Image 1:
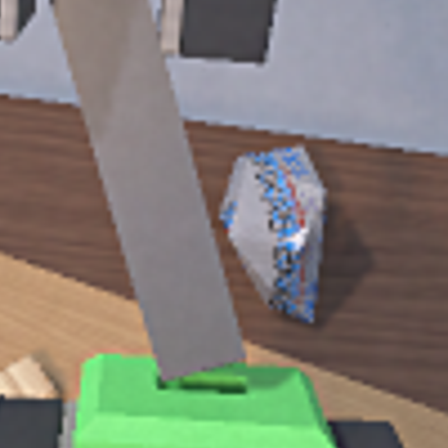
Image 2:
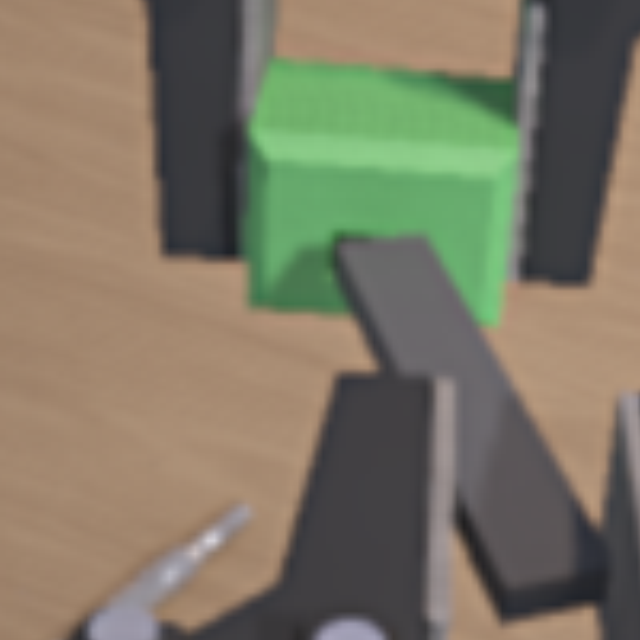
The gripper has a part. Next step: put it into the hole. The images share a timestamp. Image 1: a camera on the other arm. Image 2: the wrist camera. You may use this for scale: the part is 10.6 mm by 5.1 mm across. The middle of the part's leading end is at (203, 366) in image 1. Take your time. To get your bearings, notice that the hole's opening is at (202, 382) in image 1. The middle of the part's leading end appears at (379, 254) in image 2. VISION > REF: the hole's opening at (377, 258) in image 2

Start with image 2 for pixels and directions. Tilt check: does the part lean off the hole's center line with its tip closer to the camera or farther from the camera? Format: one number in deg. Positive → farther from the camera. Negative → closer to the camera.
-5
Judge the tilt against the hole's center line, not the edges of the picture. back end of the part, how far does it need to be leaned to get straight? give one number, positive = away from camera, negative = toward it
-5°
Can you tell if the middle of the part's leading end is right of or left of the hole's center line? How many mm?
0.2 mm right
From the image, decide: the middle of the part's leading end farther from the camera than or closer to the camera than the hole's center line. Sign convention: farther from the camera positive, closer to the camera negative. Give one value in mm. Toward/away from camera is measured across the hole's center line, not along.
-2.2
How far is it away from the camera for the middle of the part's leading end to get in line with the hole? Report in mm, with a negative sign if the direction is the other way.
2.2
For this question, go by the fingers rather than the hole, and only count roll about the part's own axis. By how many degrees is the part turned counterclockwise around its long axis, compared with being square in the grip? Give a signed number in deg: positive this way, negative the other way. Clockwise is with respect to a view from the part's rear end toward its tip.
-1
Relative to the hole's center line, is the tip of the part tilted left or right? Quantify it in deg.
21° left
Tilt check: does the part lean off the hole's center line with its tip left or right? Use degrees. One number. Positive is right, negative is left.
-21
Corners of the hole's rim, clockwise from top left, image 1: (158, 371), (244, 377), (248, 393), (159, 387)
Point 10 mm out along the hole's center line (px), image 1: (210, 306)
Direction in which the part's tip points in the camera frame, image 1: [0.27, 0.94, 0.23]
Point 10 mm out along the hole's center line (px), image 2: (372, 301)
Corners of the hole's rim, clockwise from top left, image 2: (330, 234), (426, 241), (422, 281), (329, 274)
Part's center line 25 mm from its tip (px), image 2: (450, 390)
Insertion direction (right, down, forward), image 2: [-0.02, -0.48, 0.88]
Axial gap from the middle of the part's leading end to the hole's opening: 3.0 mm
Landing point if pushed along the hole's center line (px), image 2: (380, 241)
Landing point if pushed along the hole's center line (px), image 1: (201, 389)
